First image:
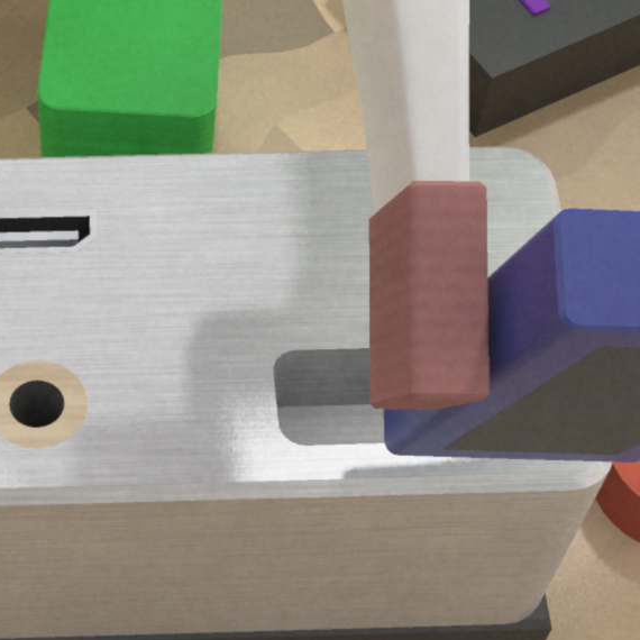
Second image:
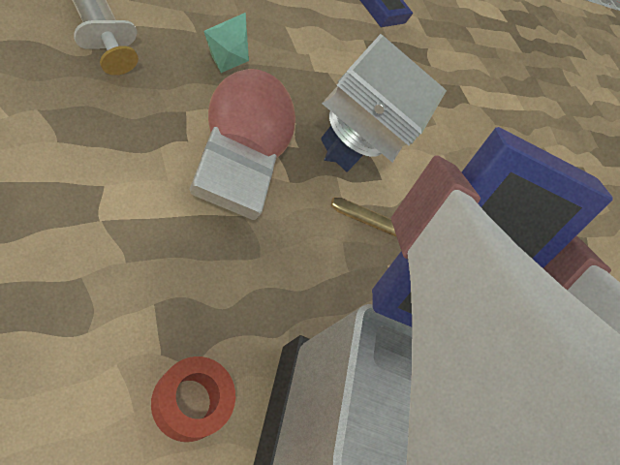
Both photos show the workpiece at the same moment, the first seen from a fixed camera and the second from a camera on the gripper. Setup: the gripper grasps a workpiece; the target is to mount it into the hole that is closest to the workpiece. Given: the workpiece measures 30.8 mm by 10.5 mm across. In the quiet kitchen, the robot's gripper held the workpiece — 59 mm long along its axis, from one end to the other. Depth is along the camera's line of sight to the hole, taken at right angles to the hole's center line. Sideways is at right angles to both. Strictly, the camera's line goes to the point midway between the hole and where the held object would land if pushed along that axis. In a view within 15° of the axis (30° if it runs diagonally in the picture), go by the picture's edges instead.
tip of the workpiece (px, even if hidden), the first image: (512, 415)
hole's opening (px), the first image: (413, 394)
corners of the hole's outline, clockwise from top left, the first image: (271, 350), (541, 343), (560, 438), (280, 446)
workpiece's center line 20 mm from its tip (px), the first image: (573, 377)
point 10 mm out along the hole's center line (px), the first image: (426, 350)
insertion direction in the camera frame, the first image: [0.00, 0.54, 0.84]
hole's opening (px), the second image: (421, 362)
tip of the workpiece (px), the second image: (417, 318)
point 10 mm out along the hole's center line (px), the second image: (442, 354)
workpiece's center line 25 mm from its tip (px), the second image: (467, 260)
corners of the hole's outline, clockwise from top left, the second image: (377, 322), (465, 361), (464, 402), (372, 364)
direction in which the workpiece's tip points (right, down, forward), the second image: [-0.43, 0.71, 0.56]
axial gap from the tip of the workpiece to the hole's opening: 8.8 mm
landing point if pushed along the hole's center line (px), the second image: (399, 327)
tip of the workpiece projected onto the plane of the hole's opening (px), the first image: (497, 451)
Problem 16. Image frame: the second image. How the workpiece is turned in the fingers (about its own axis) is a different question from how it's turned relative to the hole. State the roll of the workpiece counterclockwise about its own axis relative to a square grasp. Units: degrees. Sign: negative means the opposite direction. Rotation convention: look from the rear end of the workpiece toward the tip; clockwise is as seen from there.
-1
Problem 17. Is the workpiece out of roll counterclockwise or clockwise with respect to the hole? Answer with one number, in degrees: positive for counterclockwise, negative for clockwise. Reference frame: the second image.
-2
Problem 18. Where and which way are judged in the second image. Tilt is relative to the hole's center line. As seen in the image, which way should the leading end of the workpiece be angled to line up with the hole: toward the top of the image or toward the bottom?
top
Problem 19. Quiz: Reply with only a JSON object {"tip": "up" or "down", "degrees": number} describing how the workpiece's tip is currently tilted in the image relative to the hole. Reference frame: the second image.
{"tip": "down", "degrees": 17}
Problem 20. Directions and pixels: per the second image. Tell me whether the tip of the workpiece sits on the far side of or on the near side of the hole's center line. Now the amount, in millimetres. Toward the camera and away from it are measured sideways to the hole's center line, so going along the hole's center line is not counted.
1.7 mm to the near side
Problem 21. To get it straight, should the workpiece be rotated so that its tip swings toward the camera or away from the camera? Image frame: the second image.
Away from the camera
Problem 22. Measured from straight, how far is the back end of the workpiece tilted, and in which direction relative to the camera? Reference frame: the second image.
9°, away from the camera
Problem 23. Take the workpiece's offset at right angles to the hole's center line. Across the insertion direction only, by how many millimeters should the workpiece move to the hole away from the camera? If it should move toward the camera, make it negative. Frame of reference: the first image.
+3.9 mm
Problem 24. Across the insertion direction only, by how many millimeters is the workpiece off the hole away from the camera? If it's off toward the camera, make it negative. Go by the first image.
-3.9 mm
